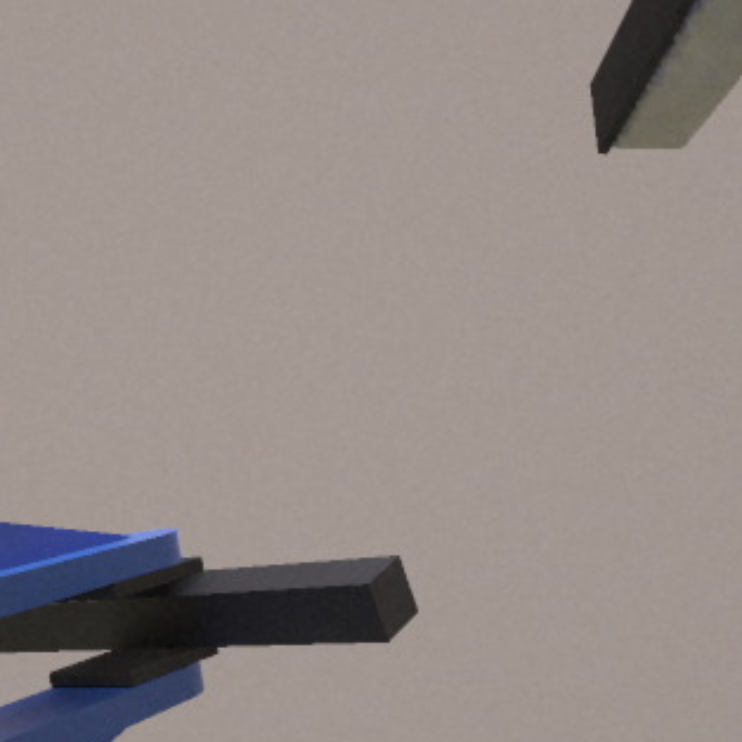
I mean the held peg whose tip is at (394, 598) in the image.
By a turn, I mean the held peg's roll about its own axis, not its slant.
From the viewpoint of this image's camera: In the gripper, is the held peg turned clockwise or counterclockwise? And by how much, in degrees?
counterclockwise, 15 degrees

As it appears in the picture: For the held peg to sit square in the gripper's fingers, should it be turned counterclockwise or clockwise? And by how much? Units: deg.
clockwise, 15 degrees

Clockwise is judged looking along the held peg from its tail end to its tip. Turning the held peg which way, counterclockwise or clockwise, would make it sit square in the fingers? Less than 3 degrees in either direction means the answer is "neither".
counterclockwise
